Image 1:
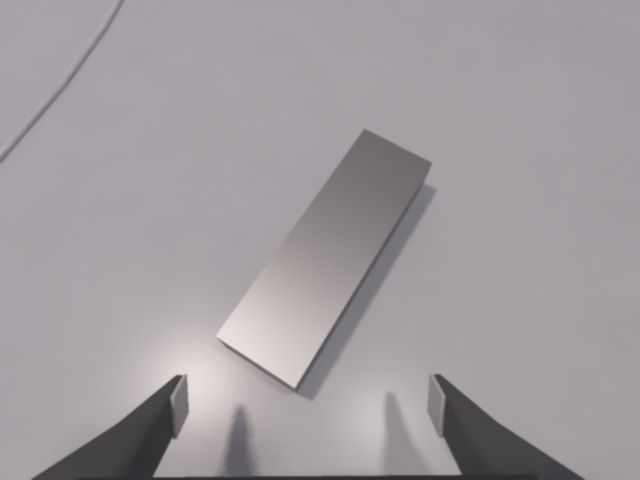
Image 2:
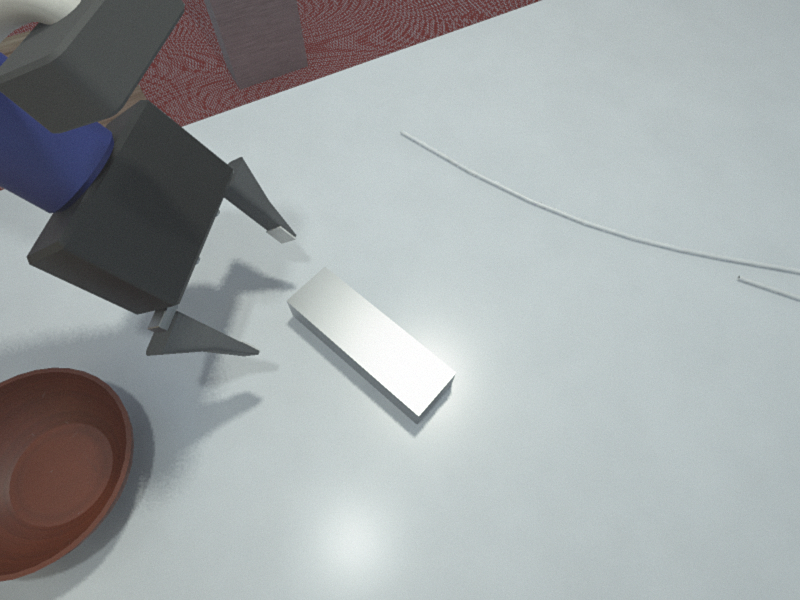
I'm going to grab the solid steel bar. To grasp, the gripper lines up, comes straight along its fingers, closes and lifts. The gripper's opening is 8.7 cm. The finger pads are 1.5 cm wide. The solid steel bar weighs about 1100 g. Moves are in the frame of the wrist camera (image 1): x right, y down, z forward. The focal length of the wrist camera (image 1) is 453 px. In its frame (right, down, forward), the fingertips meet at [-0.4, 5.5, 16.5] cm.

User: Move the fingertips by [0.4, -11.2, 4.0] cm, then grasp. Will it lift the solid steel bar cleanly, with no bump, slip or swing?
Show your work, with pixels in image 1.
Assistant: Open fingertips: [224, 113] and [416, 115]
Their height above the table: 5.8 cm
Way in: clear.
Between the pads: nothing. They close 3.3 cm short of it.
Answer: No
